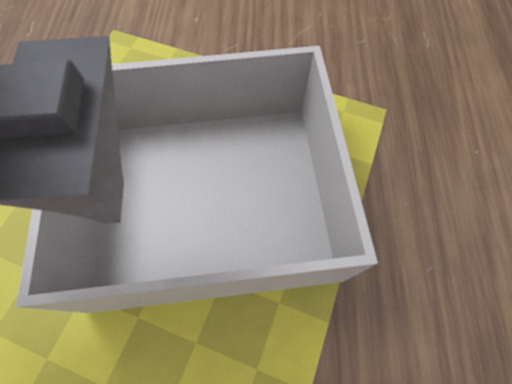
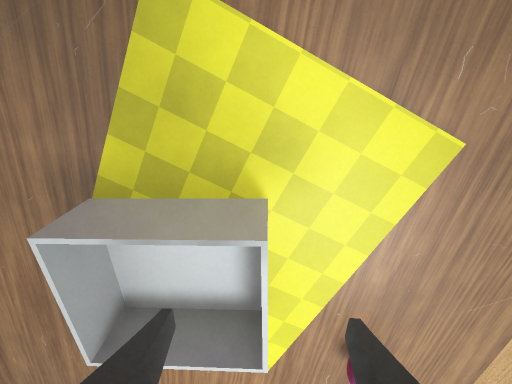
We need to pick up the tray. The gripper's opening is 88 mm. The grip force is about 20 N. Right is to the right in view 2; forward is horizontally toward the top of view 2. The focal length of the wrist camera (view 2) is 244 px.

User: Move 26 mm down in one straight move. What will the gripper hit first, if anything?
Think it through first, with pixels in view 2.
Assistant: Path of the gripper's tip: [259, 322] to [260, 283]
Height above the table: 88 mm to 62 mm
Nothing is in the way.
Answer: Nothing
